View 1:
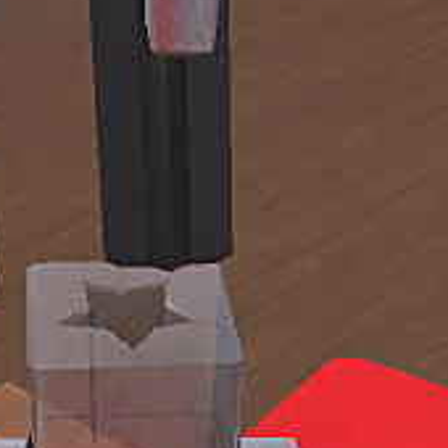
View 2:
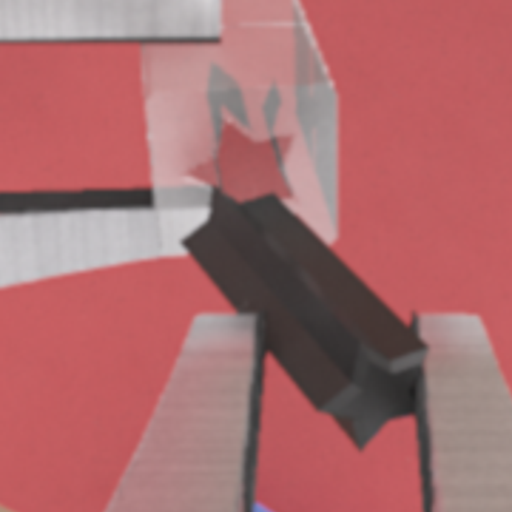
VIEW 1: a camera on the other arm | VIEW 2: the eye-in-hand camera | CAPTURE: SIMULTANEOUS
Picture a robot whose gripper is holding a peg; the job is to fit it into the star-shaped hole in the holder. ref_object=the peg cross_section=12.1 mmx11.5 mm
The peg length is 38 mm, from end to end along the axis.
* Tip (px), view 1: [167, 262]

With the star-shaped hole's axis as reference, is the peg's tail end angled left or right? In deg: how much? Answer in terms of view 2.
Right, 16.2°

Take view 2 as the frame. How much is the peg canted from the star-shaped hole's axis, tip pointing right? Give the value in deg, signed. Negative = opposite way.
-16.2
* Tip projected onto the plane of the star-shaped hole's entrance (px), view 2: [224, 201]

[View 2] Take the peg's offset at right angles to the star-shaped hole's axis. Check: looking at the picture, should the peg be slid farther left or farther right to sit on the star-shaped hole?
Farther right

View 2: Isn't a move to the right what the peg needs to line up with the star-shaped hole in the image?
Yes
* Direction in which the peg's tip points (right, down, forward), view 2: [-0.47, -0.51, 0.72]
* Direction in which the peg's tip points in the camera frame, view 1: [0.03, 0.92, 0.40]
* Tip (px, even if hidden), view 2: [230, 227]
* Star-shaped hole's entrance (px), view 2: [246, 172]

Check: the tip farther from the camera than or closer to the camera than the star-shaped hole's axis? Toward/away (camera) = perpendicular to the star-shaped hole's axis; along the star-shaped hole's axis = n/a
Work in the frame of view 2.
Farther
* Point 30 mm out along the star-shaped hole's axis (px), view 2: [277, 308]
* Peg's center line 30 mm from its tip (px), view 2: [345, 356]
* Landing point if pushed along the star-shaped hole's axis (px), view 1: [166, 322]
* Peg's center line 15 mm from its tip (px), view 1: [161, 95]
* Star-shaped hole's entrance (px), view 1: [129, 310]
